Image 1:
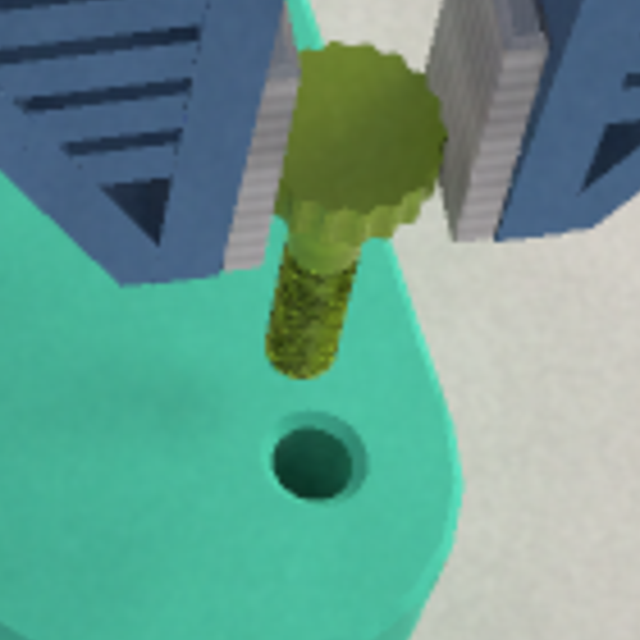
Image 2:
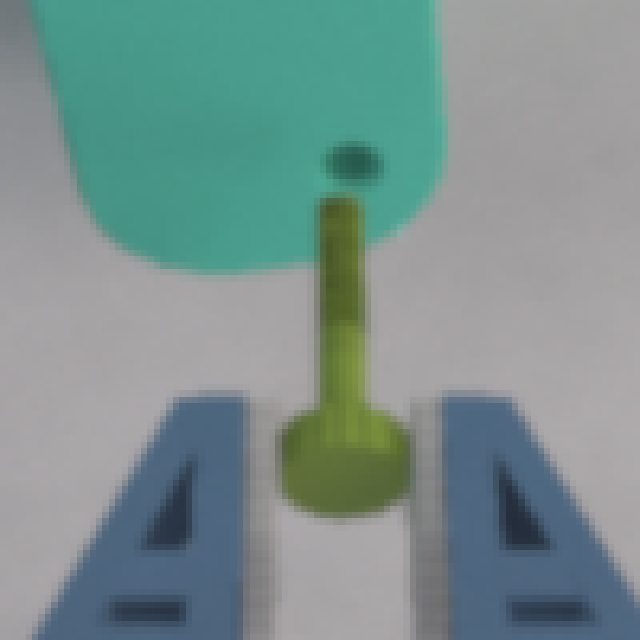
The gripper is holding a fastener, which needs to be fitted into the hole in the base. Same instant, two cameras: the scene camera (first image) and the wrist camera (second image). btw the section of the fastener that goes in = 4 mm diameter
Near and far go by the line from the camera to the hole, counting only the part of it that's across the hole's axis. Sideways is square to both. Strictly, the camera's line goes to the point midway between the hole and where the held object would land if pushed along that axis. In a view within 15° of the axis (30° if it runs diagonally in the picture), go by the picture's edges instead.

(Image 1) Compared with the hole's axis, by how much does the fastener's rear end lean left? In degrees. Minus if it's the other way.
3
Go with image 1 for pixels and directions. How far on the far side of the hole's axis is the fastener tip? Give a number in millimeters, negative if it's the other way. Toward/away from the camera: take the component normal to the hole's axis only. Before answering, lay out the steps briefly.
Image 1: tip at (300, 348), hole at (314, 458)
Image 2: tip at (340, 209), hole at (349, 169)
Let g be the gap along the axis, d the offset away from image 1's camera, and s the offset to the right in image 1
s ≈ -2.9 mm
In image 1 it looks 5.2 mm out along the axis: 0.48 g + 0.88 d + 0.01 s = 5.2
In image 2 it looks 3.0 mm out along the axis: 0.71 g - 0.57 d + 0.42 s = 3.0
Solving: g = 7.4 mm, d = 1.9 mm
Answer: 1.9
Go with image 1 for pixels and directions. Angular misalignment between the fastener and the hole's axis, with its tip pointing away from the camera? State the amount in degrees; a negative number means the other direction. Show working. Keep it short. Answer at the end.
If it were straight, the fastener would be seen about 30° from end-on
It's seen about 25° from end-on
Its rear end leans 30 - 25 = 5° closer to the camera, so its tip points farther from the camera
Answer: 5
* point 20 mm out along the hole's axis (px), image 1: (384, 285)
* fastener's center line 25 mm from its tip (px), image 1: (347, 135)
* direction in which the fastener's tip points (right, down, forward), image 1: [0.03, 0.43, 0.90]
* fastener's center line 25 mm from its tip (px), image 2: (343, 472)
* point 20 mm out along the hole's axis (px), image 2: (376, 354)
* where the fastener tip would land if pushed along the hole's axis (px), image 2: (330, 144)
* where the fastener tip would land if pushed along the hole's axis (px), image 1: (276, 410)
